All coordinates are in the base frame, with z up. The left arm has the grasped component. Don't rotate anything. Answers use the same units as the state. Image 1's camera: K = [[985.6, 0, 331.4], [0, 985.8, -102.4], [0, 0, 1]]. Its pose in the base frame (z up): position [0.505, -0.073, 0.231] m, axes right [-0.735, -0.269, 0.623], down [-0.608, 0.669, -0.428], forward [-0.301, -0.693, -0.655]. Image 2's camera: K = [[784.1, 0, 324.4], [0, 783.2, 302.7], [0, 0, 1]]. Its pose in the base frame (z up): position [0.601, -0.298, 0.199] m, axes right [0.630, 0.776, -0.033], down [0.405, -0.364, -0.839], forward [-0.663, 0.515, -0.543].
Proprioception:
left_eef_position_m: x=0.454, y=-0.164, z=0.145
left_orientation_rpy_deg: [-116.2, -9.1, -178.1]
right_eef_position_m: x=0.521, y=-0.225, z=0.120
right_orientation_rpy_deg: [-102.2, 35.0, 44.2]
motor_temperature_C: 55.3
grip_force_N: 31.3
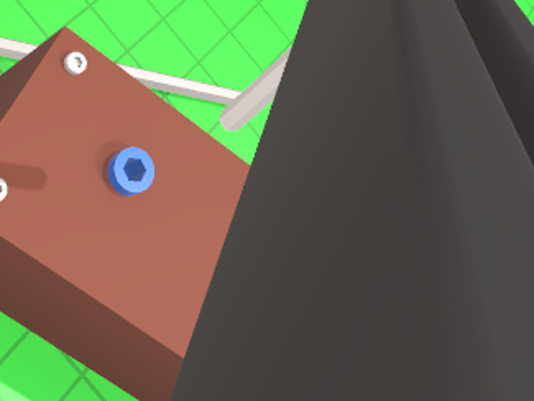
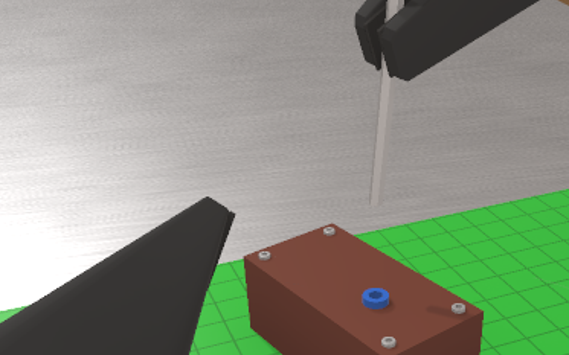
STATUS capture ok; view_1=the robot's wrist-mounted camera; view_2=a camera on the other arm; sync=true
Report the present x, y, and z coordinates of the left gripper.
x=0.454, y=-0.164, z=0.145
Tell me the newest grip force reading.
31.3 N
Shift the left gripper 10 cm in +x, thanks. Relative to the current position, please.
x=0.100, y=0.000, z=0.000
